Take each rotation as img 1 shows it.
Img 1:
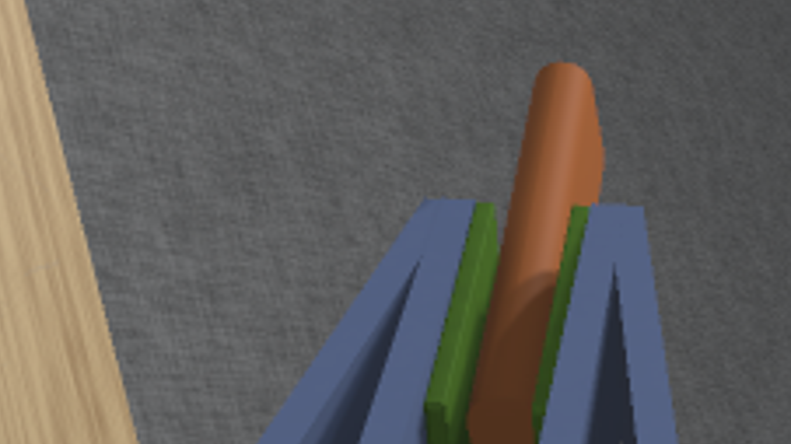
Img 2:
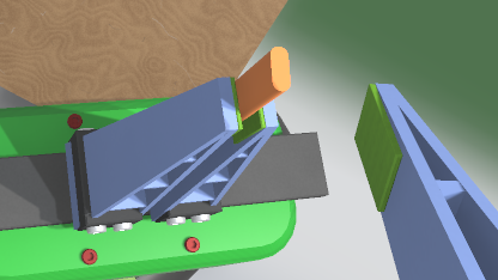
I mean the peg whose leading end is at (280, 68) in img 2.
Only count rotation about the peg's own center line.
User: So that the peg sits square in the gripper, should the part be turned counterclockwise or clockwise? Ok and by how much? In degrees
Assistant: Clockwise, 6 degrees
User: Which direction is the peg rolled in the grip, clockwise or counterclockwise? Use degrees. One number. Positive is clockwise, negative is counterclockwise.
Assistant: -6
